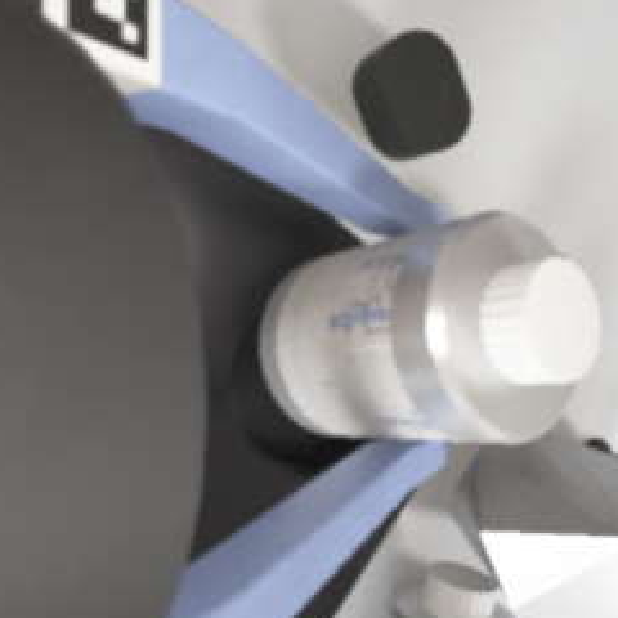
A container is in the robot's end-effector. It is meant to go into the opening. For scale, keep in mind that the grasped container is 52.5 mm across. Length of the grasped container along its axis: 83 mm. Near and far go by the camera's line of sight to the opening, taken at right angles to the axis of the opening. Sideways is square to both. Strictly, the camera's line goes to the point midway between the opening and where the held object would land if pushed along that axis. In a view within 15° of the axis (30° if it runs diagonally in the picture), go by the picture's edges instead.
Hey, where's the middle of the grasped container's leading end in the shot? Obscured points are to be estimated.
(335, 346)
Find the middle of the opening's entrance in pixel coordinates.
(326, 383)
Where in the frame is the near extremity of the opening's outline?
(247, 343)
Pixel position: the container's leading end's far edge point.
(391, 380)
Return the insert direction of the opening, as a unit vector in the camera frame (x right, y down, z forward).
[-0.43, -0.08, 0.90]
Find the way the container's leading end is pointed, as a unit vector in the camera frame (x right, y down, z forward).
[-0.67, 0.11, 0.73]
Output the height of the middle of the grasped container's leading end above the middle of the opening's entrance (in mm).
15
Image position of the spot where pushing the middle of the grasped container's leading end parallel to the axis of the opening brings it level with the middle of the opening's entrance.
(319, 339)
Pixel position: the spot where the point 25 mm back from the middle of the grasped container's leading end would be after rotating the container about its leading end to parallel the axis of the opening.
(365, 358)
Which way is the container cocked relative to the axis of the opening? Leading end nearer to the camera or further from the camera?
Nearer
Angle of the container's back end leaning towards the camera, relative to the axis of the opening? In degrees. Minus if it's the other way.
-10
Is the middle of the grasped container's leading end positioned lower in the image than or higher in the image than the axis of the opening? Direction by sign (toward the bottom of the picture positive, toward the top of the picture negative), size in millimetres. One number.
-12
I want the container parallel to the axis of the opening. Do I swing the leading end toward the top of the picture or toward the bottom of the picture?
Up
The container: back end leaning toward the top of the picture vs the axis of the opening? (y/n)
Yes
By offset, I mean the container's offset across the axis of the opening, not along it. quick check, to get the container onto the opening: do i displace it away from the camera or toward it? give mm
away from the camera, 9 mm
